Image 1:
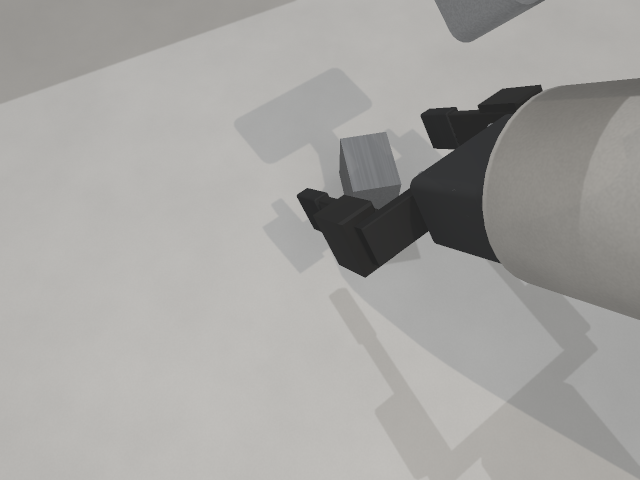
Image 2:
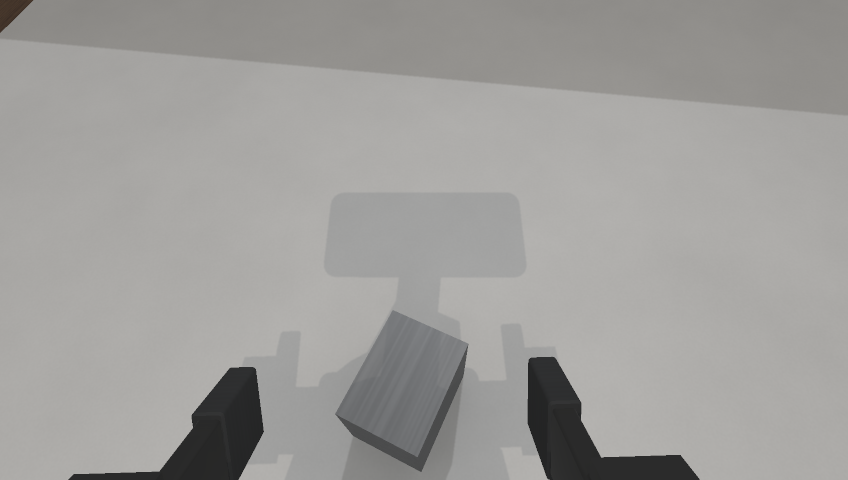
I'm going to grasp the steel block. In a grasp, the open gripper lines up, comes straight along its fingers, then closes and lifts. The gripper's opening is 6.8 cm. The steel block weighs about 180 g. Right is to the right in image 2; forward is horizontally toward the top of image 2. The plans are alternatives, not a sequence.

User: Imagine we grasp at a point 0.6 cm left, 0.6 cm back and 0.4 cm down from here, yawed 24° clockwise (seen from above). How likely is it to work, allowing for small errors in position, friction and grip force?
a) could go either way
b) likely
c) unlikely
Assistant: a

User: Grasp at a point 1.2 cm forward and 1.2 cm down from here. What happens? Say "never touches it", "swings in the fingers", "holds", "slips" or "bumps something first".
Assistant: holds

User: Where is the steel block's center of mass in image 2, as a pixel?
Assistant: [407, 392]

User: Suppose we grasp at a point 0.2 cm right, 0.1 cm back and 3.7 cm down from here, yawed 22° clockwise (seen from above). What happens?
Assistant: A finger hits the table on the way in.
